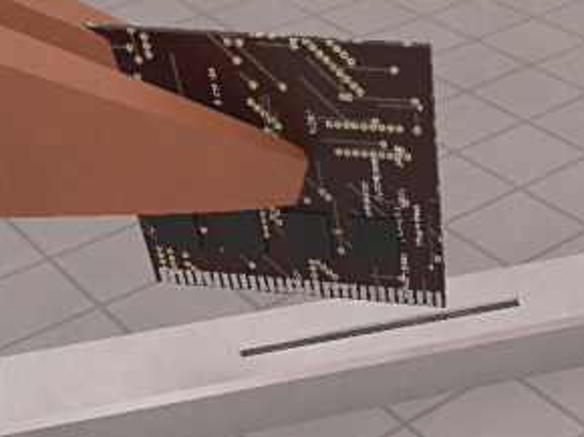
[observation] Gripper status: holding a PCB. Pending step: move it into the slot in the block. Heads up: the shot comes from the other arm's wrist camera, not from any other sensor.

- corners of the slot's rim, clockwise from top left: [240, 348], [517, 297], [520, 304], [241, 356]
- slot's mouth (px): [383, 326]
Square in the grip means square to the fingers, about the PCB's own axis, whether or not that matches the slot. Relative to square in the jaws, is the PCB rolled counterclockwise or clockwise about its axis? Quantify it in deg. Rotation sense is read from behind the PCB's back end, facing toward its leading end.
25.8 degrees clockwise
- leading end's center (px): [299, 293]
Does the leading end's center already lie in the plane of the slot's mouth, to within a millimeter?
no
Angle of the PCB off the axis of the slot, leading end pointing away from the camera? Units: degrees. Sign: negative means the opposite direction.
1.9
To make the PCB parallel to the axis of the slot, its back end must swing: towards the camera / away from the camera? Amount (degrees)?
1.9 degrees away
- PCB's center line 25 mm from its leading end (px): [280, 188]
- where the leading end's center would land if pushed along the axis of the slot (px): [309, 350]
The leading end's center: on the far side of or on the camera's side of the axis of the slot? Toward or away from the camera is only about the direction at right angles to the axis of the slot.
camera's side
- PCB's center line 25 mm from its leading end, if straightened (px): [281, 186]
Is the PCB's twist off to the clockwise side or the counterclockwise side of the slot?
clockwise
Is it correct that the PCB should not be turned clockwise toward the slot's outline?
Yes
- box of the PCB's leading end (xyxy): [161, 278, 441, 308]
